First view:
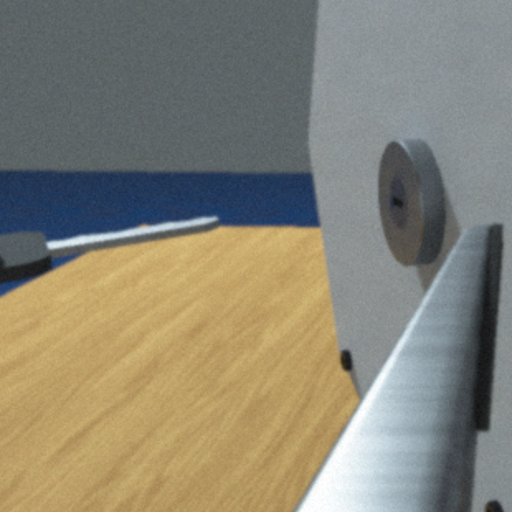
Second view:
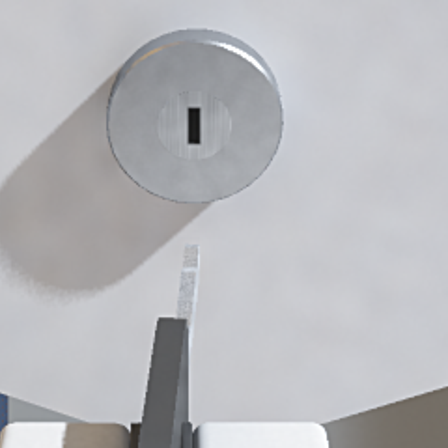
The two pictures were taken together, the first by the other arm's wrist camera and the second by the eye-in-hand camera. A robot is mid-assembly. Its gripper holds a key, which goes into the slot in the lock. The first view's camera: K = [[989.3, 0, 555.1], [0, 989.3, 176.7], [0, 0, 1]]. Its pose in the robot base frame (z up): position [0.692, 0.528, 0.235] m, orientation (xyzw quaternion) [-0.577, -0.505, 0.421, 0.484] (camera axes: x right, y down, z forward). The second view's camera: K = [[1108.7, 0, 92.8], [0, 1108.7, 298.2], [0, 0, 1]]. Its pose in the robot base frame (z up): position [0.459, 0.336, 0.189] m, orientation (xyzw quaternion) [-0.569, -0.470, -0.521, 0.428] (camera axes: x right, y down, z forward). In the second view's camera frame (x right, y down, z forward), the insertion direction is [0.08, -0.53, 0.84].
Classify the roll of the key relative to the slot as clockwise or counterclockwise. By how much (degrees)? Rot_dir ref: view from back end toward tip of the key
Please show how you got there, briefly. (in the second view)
Across its tip, its midline runs from [186, 249] to [199, 250]
Matched to the slot, that would run from [186, 249] to [199, 250]
So it's rolled about 0°
Answer: 0 degrees
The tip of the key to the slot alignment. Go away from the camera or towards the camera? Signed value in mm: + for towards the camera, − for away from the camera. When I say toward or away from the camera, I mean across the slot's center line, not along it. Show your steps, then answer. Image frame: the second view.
The second view: tip at [193, 250], slot at [194, 126]
The first view: tip at [217, 222], slot at [398, 203]
Let g be the gap along the axis, d the offset away from the second view's camera, and s the offset to the right in the second view
s ≈ -0.1 mm
In the second view it looks 16.6 mm out along the axis: 0.4 g + 0.92 d = 16.6
In the first view it looks 37.5 mm out along the axis: 0.94 g - 0.32 d - 0.07 s = 37.5
Solving: g = 40.1 mm, d = 0.6 mm
Answer: +0.6
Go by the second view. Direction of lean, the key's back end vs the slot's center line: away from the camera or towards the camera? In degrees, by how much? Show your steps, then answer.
If it were straight, the key would be seen about 30° from end-on
It's seen about 32° from end-on
Its back end leans 32 - 30 = 2° away from the camera, so its tip points towards the camera
Answer: 2 degrees away
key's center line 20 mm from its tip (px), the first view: [114, 239]
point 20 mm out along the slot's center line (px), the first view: [311, 211]
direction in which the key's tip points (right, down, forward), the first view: [0.86, -0.14, 0.49]
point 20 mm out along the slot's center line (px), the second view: [194, 179]
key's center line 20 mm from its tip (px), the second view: [182, 336]
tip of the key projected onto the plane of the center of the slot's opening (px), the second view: [193, 130]
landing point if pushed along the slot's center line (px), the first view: [399, 204]
